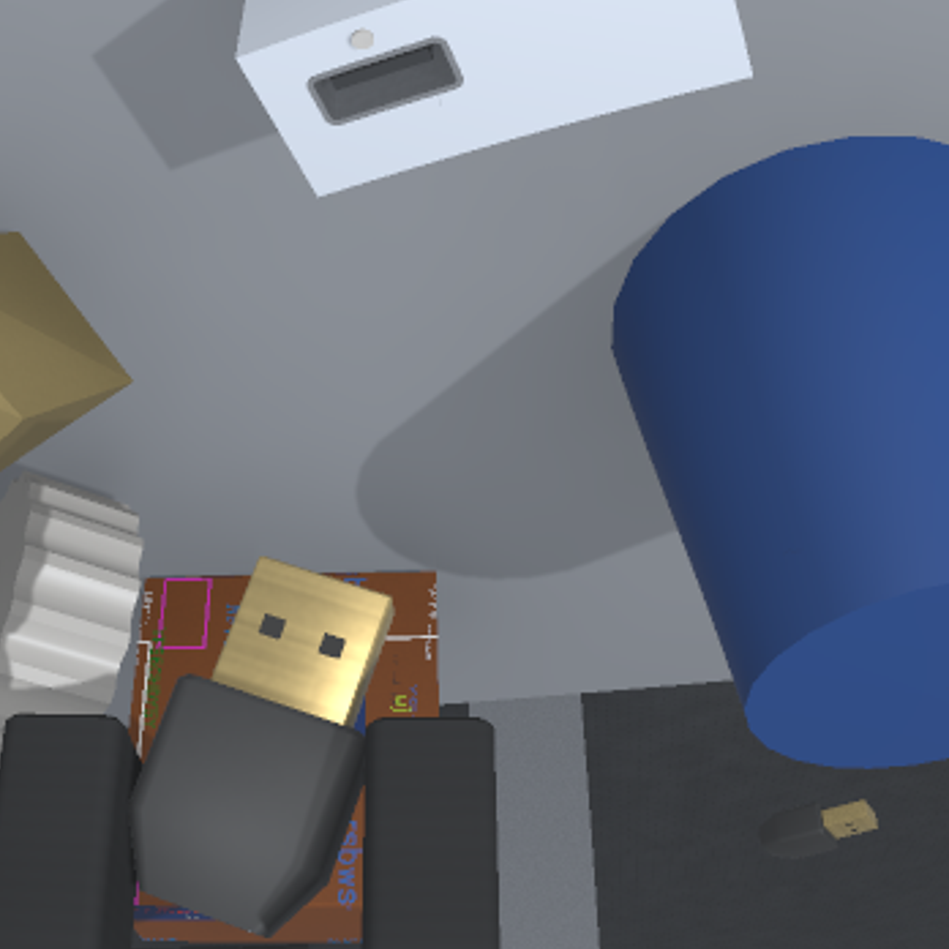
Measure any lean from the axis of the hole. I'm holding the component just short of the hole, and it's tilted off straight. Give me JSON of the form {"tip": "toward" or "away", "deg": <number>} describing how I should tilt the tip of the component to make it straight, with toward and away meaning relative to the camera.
{"tip": "away", "deg": 15}
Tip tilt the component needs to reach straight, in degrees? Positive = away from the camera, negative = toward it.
+15°
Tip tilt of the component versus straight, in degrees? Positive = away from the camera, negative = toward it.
-15°
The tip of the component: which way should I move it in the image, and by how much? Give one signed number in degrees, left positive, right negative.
19°
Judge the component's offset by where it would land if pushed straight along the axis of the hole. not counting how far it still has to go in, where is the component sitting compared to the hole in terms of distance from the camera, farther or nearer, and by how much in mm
farther, 23 mm
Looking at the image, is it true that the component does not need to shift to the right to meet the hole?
No
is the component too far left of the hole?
yes
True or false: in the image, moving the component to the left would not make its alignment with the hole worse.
False
